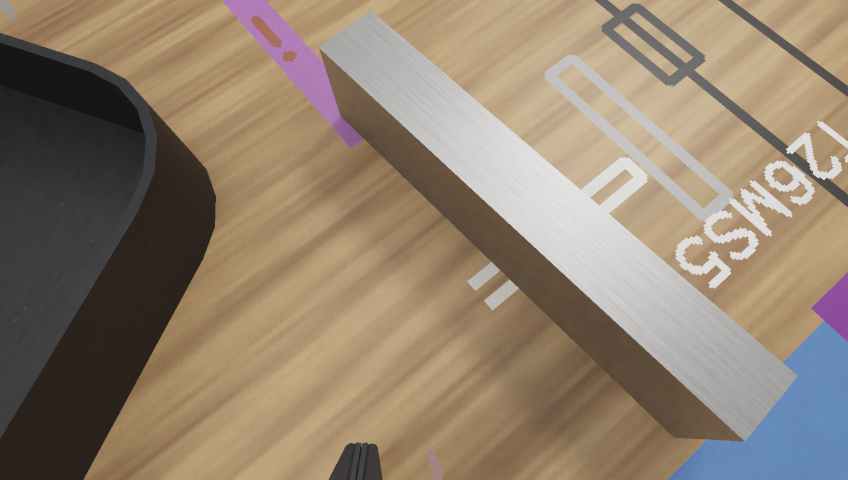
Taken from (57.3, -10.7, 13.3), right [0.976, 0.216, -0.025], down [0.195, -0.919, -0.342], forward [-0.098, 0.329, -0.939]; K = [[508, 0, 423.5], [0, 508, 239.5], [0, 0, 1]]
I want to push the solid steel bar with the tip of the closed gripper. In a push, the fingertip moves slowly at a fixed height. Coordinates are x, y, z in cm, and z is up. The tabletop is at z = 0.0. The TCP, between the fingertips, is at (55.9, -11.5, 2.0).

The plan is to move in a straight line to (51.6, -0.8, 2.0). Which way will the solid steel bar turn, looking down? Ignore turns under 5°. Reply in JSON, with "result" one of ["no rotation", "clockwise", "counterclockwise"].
{"result": "no rotation"}
